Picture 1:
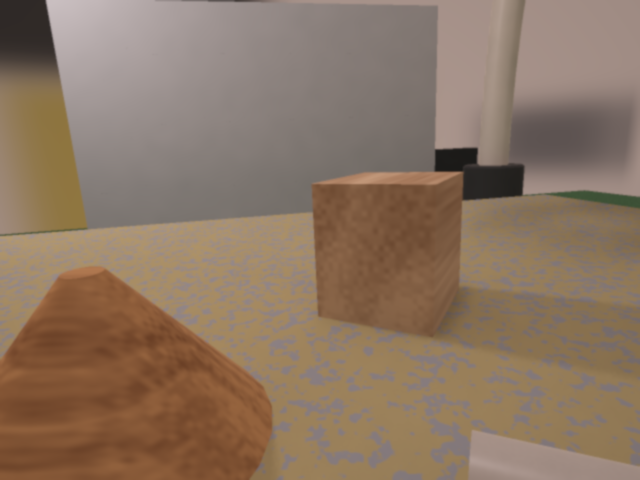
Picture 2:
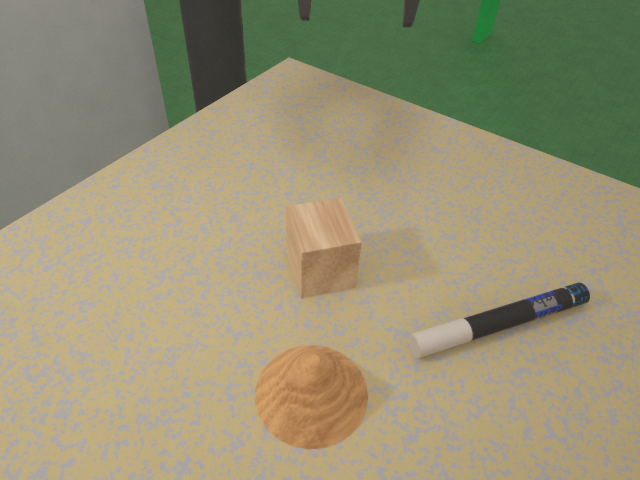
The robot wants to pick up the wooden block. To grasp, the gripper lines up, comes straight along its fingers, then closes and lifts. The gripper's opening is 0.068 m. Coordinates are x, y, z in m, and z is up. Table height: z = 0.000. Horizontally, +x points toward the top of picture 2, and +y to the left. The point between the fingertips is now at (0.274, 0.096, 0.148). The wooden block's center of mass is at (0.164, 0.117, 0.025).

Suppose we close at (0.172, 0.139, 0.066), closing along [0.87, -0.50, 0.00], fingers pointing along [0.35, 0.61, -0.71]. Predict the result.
The fingers miss it, and close on air.
